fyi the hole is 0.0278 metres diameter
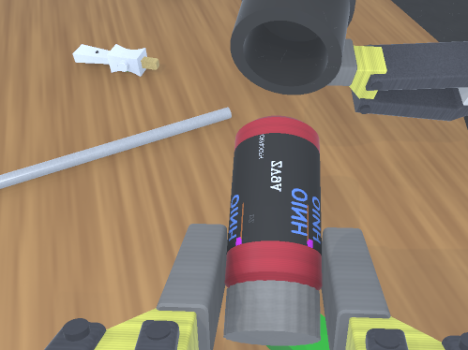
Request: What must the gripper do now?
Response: Tilt the held jar's back end 9° left, pivoting on its leading end. Shift the held jar 3 mm left and 7 mm toward the camera. Then push it straight in.

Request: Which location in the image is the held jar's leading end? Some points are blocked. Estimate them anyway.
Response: [277, 137]

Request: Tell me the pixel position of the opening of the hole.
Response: [285, 56]

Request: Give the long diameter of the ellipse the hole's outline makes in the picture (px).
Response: 86 px

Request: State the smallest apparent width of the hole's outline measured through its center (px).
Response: 64 px

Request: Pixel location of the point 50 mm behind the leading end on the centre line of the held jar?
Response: [272, 294]

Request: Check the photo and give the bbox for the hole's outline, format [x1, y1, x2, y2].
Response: [243, 20, 327, 86]

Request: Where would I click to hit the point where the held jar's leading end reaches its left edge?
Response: [242, 133]

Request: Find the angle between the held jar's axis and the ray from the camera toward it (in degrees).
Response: 56°

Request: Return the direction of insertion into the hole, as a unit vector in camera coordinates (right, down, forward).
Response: [0.19, -0.88, 0.42]

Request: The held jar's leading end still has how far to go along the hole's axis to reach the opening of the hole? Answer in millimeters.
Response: 27 mm

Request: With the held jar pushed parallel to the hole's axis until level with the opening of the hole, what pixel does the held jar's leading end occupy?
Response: [291, 73]

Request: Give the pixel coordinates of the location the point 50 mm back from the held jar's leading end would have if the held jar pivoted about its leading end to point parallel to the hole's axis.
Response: [243, 289]
